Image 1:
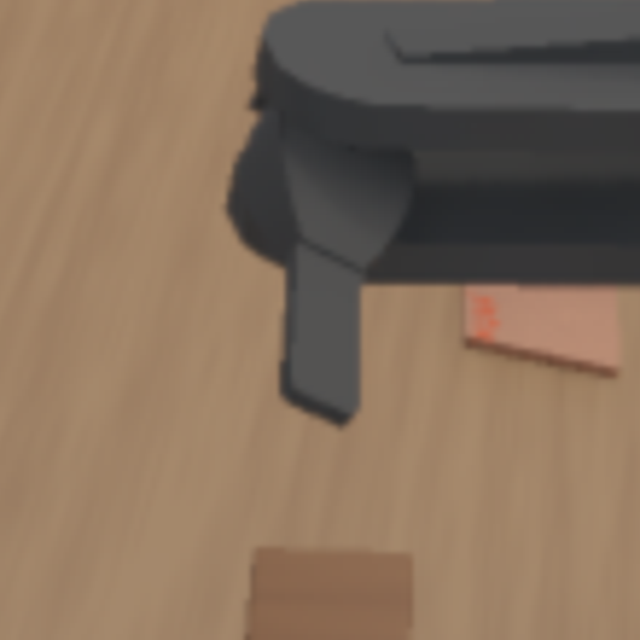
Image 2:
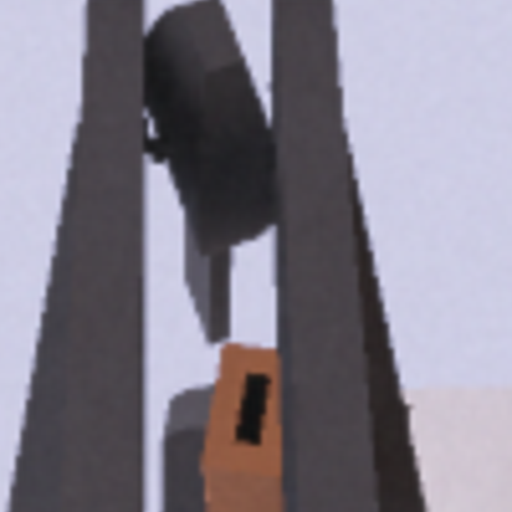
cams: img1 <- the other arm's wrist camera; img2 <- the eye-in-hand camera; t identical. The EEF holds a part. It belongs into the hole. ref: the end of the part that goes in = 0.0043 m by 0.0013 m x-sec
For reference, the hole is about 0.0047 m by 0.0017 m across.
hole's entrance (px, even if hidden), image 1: (332, 589)
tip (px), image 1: (318, 409)
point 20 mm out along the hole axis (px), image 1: (343, 363)
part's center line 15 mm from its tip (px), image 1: (324, 262)
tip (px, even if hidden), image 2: (207, 316)
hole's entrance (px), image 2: (252, 408)
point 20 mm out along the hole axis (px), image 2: (247, 288)
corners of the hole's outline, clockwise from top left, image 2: (245, 371), (271, 375), (260, 446), (234, 442)
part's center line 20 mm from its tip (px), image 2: (209, 177)
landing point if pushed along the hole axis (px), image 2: (212, 384)
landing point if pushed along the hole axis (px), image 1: (310, 546)

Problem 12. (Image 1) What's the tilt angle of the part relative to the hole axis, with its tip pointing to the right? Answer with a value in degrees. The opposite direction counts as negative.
1

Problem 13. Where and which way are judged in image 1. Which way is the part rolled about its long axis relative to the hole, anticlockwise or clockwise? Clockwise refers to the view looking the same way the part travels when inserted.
anticlockwise

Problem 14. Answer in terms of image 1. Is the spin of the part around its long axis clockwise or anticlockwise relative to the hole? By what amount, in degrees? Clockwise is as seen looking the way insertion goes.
29° anticlockwise

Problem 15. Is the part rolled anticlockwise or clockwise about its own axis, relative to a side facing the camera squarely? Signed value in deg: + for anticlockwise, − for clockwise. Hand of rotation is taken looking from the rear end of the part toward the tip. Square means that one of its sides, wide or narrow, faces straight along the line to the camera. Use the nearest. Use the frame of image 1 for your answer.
28

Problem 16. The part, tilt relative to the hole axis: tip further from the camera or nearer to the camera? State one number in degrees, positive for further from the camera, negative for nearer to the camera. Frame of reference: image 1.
-2

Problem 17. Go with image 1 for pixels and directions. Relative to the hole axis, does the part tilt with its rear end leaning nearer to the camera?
no

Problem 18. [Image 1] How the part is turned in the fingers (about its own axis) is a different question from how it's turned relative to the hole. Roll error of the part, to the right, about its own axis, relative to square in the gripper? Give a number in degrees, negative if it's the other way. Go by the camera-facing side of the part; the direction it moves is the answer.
18

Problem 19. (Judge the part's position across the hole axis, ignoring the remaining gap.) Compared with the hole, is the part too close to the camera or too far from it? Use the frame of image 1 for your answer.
Too close

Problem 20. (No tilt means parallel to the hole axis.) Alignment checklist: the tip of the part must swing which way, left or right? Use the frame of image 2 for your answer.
right
